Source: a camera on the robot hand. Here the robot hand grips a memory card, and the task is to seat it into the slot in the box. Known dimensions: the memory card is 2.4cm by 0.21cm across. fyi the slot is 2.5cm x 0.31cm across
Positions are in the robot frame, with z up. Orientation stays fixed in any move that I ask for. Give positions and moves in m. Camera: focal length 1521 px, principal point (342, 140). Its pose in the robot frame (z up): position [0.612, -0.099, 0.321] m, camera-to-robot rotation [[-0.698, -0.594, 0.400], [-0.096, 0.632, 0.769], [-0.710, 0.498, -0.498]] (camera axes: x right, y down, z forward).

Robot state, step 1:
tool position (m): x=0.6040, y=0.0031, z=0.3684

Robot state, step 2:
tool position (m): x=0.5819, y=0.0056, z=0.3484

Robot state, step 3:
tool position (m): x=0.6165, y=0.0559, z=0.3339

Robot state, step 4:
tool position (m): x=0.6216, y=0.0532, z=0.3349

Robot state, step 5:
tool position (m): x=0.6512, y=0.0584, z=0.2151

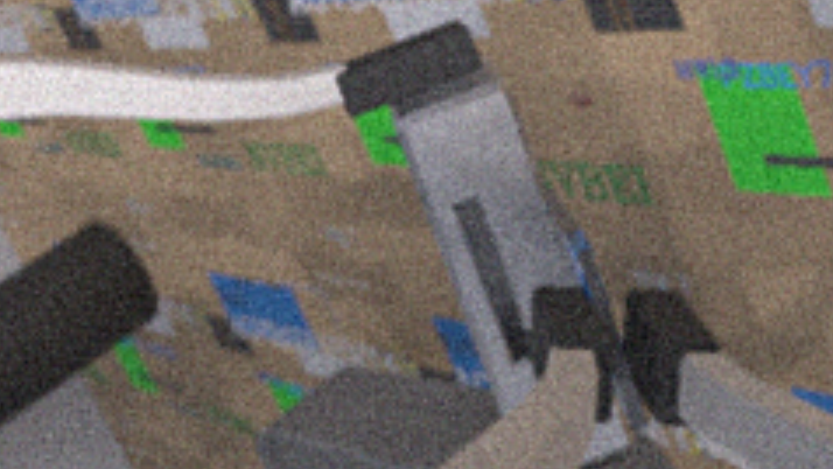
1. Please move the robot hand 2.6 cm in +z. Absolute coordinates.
x=0.6512, y=0.0584, z=0.2411
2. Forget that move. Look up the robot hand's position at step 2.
x=0.5819, y=0.0056, z=0.3484
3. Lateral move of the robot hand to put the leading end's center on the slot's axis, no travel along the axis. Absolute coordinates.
x=0.6573, y=0.0612, z=0.2237
